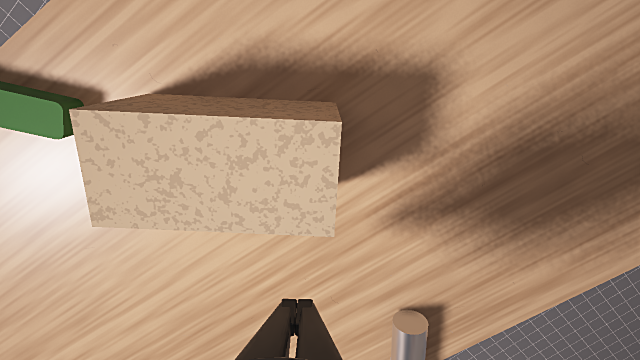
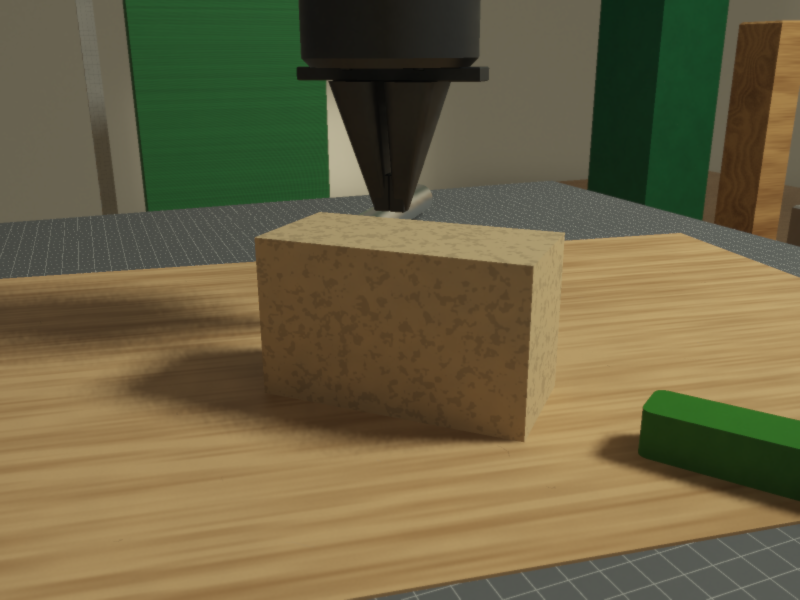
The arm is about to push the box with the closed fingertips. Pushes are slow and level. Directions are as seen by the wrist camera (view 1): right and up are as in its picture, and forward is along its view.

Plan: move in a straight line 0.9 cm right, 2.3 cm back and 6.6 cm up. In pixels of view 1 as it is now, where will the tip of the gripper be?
(313, 170)

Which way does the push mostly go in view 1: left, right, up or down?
up

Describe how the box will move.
It slides, and turns counterclockwise by about 25° (seen from above).
